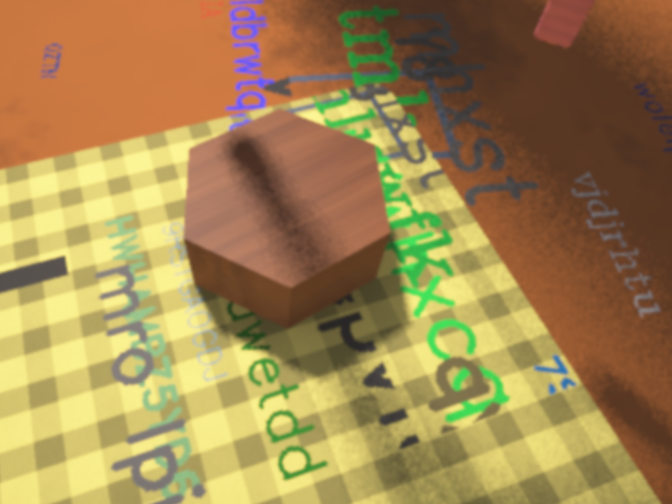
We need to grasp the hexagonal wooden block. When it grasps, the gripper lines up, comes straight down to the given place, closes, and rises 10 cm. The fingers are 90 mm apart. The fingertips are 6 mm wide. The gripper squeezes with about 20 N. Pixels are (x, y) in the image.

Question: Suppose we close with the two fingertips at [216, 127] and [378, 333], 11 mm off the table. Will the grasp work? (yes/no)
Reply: yes
